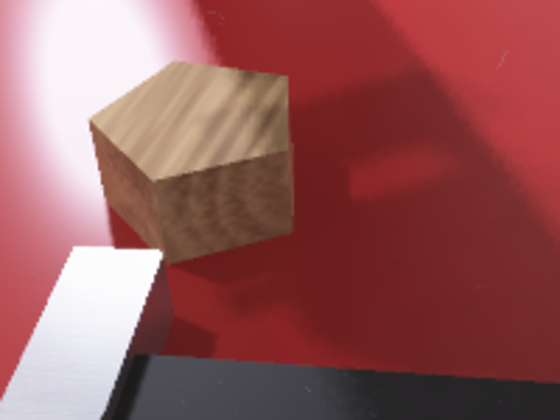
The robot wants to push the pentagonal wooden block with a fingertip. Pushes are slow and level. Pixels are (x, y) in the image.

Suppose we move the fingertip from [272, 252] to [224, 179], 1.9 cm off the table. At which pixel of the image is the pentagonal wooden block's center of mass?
[203, 156]

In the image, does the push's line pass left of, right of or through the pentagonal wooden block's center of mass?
Through it

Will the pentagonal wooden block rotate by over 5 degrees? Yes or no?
No
